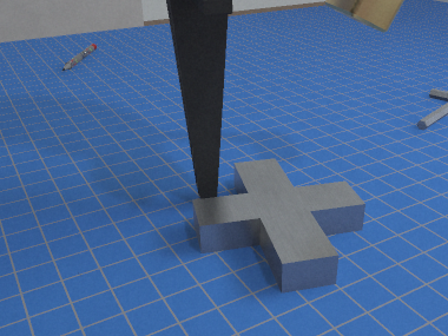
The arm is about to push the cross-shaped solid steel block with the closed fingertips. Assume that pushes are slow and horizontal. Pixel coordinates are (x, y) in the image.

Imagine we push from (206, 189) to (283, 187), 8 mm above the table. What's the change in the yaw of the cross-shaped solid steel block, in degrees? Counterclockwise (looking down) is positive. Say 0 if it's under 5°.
-28
